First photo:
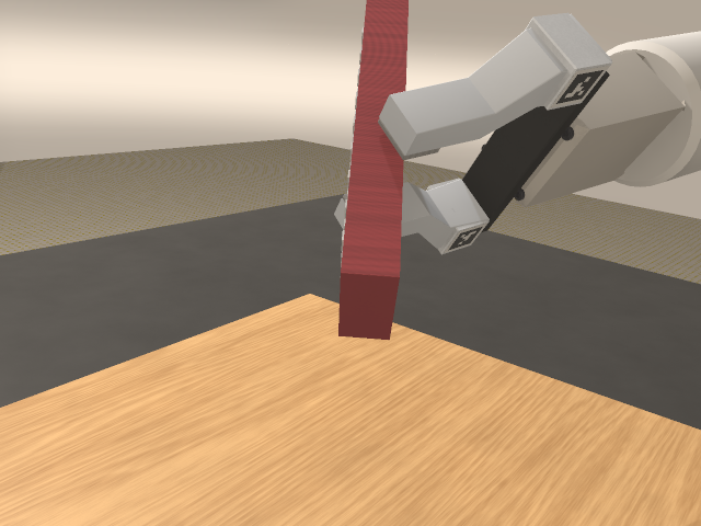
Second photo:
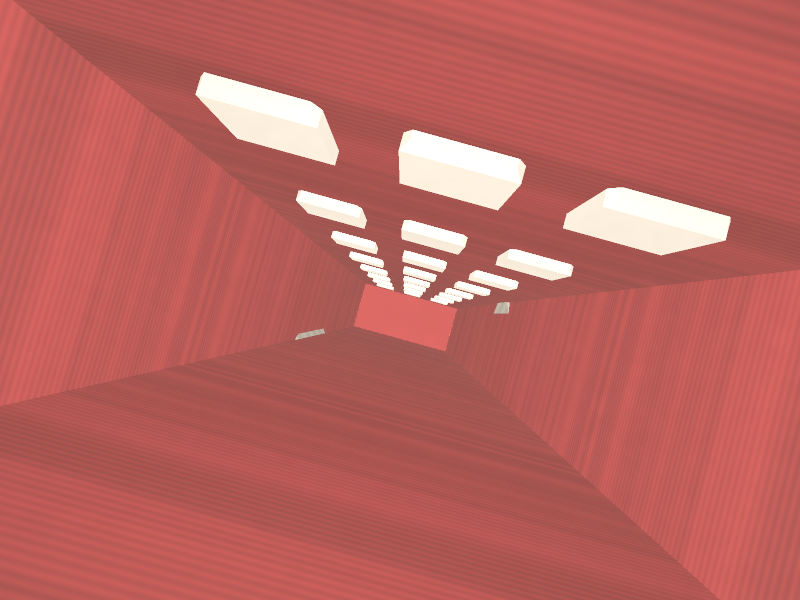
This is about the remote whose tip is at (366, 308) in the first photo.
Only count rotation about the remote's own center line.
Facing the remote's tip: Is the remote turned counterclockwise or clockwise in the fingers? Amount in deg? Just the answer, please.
counterclockwise, 15.5°

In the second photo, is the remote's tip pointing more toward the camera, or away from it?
away

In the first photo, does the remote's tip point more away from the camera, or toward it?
toward

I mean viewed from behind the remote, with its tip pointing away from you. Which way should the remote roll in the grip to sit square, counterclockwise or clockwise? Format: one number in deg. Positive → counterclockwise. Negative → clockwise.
15.5

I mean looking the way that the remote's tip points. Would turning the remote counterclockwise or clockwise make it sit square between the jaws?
counterclockwise
